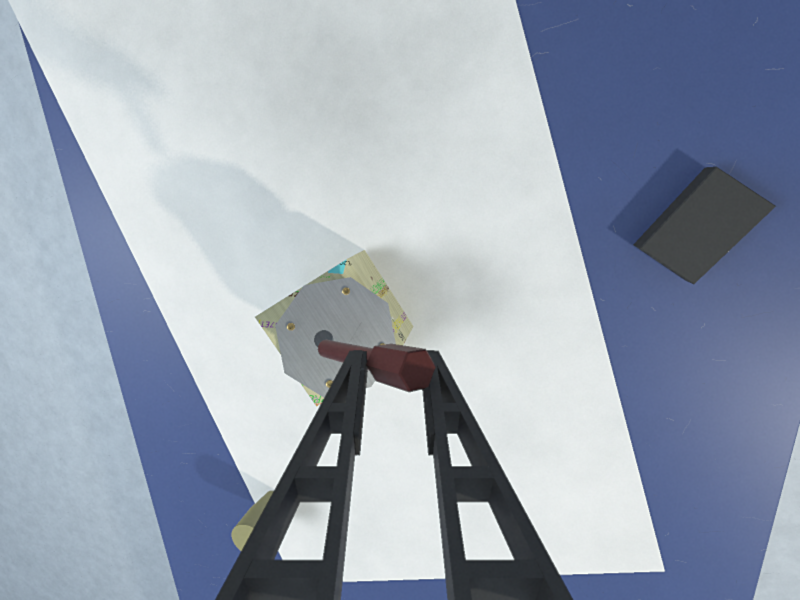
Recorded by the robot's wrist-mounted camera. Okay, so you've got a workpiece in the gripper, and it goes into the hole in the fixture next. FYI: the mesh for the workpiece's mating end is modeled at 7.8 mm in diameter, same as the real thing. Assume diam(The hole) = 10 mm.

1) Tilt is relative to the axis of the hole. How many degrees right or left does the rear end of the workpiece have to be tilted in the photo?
19° left.

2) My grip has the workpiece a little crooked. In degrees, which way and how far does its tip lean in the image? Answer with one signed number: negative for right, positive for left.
19°

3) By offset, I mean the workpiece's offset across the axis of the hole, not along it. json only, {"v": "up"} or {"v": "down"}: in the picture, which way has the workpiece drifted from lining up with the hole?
{"v": "down"}

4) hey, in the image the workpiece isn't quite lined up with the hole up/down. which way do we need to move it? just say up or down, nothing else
up
